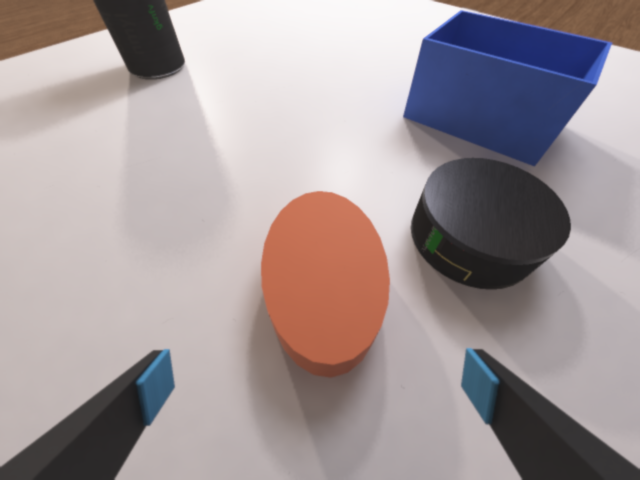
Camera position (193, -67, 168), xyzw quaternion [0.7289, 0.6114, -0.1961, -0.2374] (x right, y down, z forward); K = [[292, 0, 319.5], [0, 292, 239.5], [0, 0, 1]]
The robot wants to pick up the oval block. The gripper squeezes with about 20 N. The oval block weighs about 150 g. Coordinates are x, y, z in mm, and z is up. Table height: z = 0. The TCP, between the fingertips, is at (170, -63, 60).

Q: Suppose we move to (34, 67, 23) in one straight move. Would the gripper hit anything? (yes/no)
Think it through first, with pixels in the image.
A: Path of the gripper's tip: (318, 367) to (455, 160)
Height above the table: 60 mm to 23 mm
After 100 mm, a finger hits the can at (502, 233).
Answer: yes

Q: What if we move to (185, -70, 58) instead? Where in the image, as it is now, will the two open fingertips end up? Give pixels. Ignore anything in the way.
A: (148, 423) and (462, 422)

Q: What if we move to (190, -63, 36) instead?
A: (192, 440) and (462, 439)

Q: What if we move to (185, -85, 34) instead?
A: (135, 438) and (399, 436)

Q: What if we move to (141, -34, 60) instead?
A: (253, 282) and (496, 282)

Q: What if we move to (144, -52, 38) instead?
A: (222, 315) and (439, 315)

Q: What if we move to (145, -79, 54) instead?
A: (145, 313) and (393, 313)

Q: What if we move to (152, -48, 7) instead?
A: (246, 349) and (434, 349)
